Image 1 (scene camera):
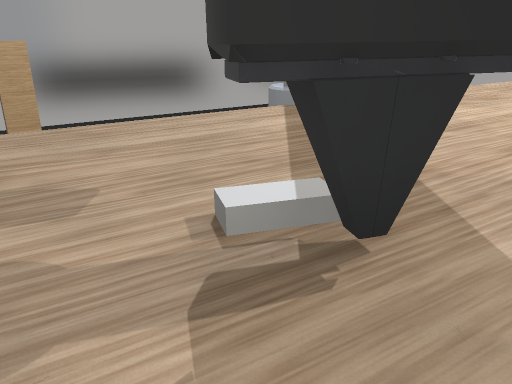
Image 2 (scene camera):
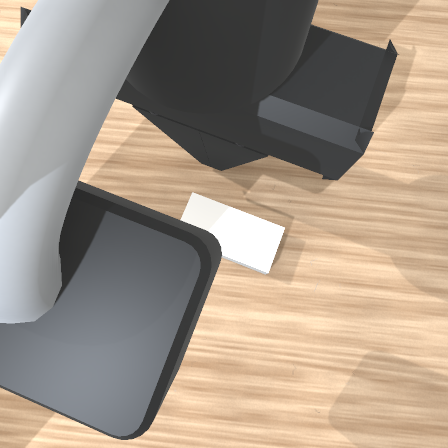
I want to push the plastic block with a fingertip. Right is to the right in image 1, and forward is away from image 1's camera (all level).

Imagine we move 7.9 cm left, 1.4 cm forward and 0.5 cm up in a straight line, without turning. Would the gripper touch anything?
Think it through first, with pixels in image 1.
Path of the gripper's tip: [364, 232] to [160, 208]
Height above the table: 0.5 cm to 1.1 cm
After 4.0 cm, a finger hits the plastic block at [254, 204].
Answer: Yes
